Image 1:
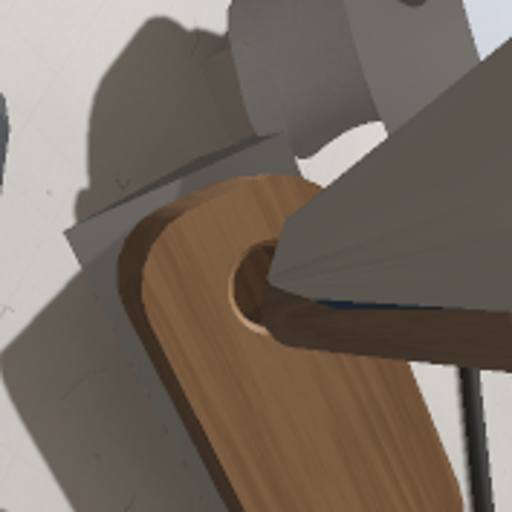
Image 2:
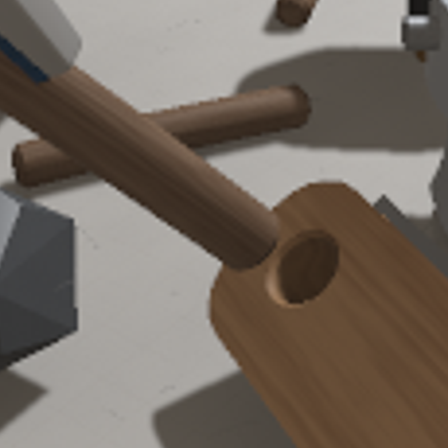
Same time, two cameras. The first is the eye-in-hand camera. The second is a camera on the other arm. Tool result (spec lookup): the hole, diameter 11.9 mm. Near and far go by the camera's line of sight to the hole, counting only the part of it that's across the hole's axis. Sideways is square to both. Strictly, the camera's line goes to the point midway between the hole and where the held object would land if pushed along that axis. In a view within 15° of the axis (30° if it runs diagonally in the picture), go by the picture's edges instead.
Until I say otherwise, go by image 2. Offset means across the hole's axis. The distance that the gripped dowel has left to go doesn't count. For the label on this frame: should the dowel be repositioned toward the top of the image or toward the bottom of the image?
Top
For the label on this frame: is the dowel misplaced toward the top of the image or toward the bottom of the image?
Bottom
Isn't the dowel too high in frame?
No
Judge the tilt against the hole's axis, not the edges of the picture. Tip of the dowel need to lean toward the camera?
No
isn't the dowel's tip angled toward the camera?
yes
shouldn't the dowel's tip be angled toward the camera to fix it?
no
